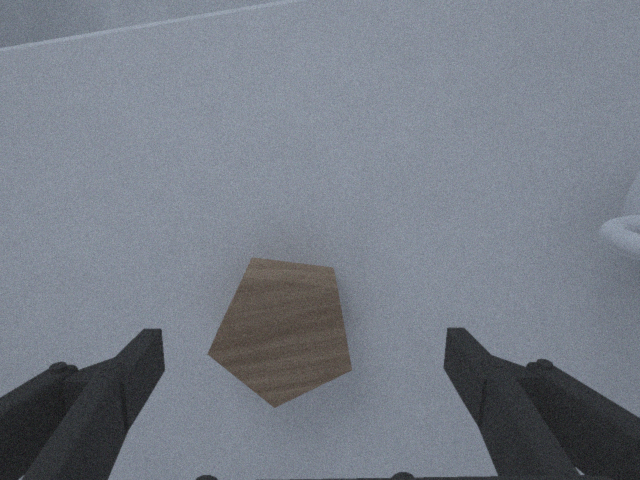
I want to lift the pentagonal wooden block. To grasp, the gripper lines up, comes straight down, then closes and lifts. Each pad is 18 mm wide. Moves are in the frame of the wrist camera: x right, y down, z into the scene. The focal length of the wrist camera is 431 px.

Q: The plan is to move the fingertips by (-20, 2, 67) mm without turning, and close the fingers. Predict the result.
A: It's held firmly, and lifts cleanly.

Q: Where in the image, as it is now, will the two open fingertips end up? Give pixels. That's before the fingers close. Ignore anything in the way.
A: (171, 320) and (371, 320)

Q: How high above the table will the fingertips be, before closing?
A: 3 mm

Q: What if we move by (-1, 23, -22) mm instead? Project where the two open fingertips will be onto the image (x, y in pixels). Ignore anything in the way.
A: (135, 439) and (461, 435)

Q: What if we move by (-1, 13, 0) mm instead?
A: (160, 385) and (442, 383)
